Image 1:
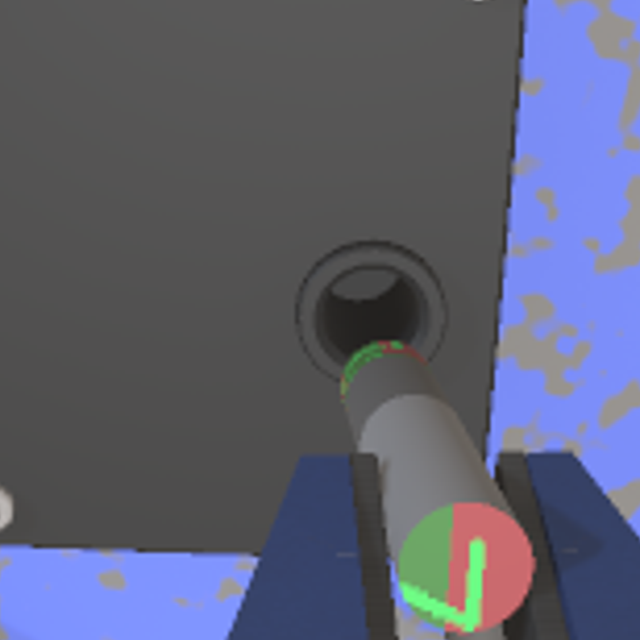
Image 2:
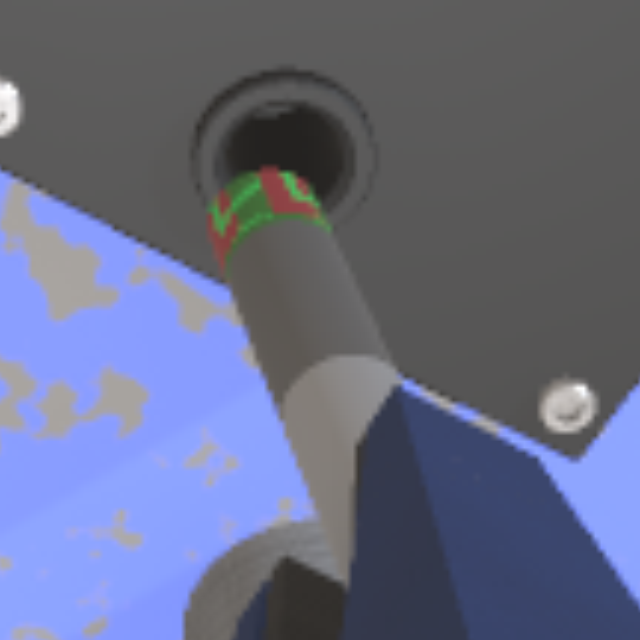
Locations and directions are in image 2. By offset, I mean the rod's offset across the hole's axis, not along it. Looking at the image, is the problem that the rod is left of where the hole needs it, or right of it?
It's left of it.

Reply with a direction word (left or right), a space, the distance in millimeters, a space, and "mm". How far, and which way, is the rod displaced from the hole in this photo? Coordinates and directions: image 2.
left 2.7 mm

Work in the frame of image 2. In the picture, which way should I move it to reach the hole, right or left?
right

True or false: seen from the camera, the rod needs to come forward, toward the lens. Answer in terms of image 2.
False

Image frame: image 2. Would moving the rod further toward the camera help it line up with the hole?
No

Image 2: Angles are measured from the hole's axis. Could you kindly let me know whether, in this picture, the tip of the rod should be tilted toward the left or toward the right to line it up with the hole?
The tip should be tilted toward the right.

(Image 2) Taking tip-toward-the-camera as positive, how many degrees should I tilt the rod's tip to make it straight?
-6 degrees

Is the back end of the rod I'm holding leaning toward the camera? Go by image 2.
No.
